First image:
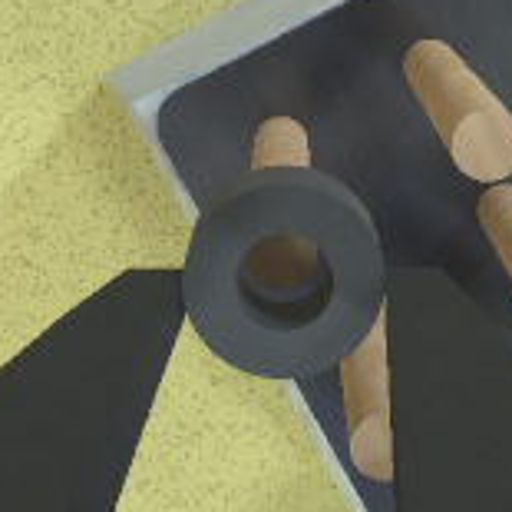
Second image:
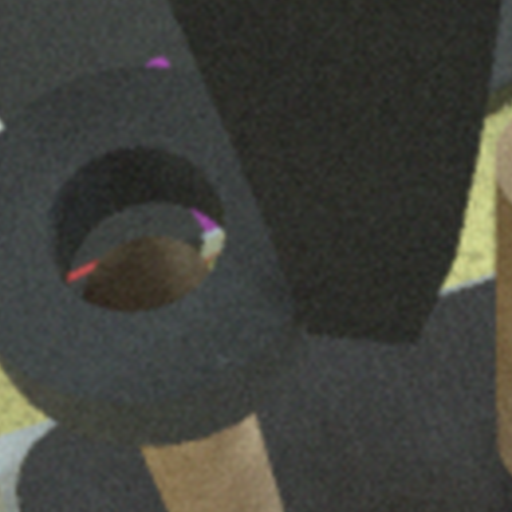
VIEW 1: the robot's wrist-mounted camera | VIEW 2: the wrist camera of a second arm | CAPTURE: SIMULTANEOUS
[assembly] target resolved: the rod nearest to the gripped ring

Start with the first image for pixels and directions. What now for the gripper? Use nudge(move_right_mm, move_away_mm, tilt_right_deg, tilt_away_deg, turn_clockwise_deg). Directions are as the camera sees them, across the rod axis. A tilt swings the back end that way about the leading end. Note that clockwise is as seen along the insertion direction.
nudge(-0.6, 0.4, 0, 0, 0)

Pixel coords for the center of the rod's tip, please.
(279, 253)

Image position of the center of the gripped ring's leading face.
(284, 257)

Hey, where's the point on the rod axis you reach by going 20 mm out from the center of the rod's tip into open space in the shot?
(279, 312)

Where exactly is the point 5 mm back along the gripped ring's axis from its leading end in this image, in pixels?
(284, 271)

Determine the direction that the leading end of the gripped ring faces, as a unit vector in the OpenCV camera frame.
[-0.07, -0.16, 0.99]

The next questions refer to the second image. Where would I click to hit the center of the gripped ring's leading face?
(153, 281)

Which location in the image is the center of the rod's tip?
(149, 299)

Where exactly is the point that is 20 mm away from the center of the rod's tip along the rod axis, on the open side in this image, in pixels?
(104, 177)

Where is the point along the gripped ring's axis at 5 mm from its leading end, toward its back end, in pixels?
(143, 252)

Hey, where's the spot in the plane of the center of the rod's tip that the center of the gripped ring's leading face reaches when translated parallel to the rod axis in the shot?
(158, 295)

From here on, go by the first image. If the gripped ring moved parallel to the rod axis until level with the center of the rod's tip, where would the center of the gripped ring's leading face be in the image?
(284, 250)
